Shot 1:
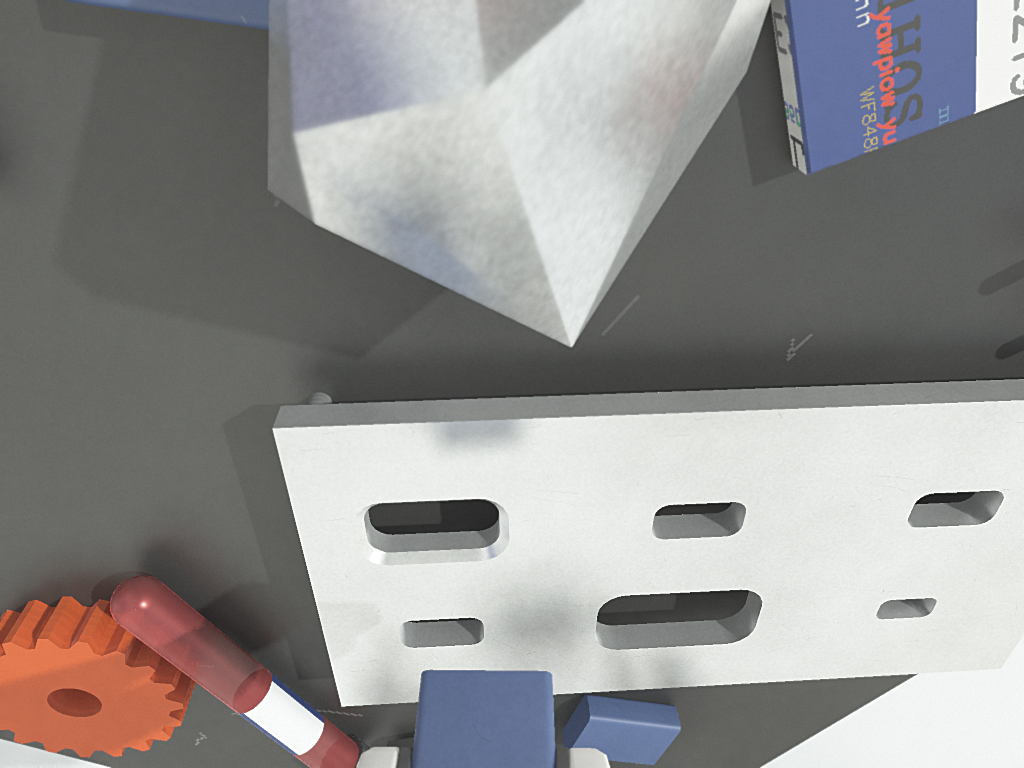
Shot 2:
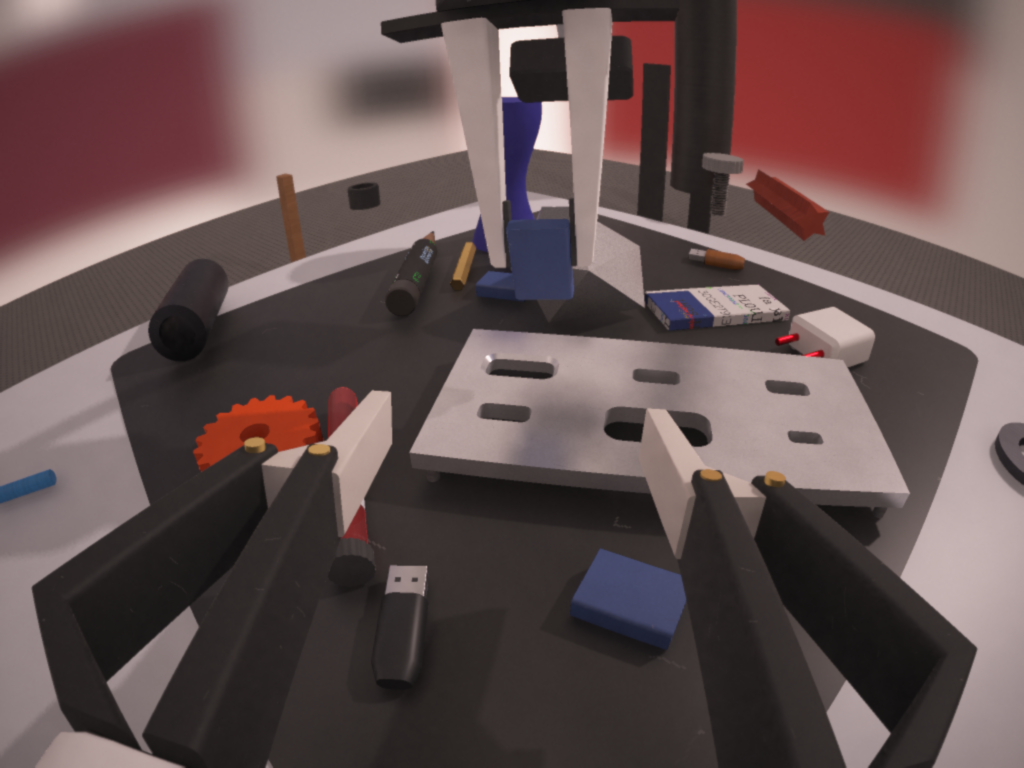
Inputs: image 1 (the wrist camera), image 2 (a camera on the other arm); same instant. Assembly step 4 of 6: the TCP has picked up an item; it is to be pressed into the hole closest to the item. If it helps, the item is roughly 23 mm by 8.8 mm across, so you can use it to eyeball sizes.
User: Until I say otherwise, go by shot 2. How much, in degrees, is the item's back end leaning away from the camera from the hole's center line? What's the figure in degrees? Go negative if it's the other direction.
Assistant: -8
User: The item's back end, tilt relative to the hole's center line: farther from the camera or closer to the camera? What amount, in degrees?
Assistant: 8° closer
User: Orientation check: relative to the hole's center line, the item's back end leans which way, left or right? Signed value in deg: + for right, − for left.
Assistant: -5
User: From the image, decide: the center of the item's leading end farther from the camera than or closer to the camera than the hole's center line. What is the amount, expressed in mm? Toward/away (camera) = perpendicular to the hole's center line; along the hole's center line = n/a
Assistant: 2.7 mm closer
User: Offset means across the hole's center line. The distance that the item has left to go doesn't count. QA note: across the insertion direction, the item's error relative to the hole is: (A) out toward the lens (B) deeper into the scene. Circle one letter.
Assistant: A
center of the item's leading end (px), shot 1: (487, 681)
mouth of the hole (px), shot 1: (432, 533)
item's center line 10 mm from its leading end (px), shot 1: (485, 740)
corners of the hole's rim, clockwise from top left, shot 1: (360, 510), (499, 504), (500, 554), (368, 560)
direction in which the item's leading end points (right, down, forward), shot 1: [0.01, -0.67, 0.74]
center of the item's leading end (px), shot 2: (544, 293)
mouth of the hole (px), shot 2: (520, 365)
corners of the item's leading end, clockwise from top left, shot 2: (518, 287), (574, 287), (572, 299), (514, 299)
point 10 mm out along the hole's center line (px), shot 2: (519, 345)
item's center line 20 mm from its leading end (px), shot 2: (540, 249)
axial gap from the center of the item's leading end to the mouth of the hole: 35.5 mm
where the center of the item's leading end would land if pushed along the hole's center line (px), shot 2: (544, 368)
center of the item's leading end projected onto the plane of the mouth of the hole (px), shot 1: (482, 534)
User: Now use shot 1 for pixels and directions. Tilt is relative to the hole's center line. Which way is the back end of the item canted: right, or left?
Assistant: It's canted left.
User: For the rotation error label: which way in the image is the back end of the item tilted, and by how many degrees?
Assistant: Left, 3°
